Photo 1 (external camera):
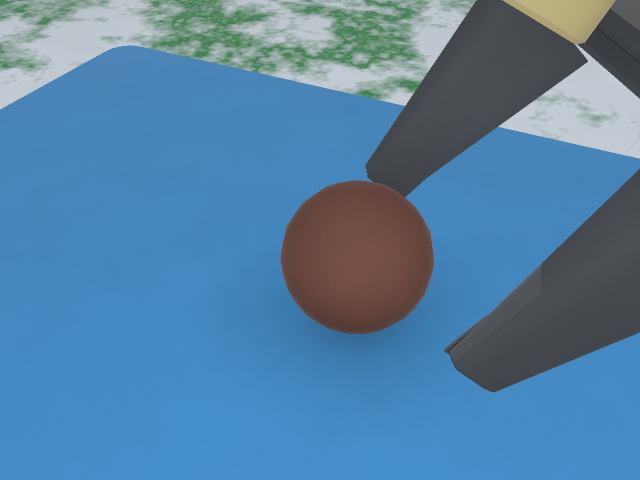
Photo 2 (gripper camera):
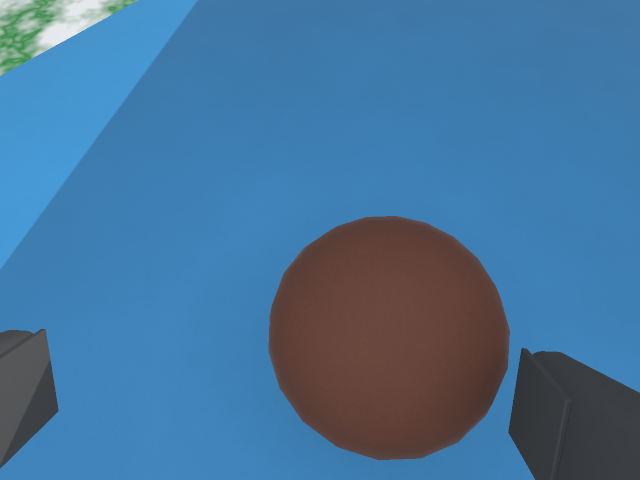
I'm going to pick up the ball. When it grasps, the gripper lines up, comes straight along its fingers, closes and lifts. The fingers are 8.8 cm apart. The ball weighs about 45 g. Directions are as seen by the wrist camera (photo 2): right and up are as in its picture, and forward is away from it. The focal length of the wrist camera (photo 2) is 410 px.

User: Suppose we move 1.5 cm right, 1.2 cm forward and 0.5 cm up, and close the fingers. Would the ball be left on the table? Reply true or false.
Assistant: false

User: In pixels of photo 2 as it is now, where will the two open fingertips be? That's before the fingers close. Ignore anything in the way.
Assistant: (155, 330) and (559, 346)
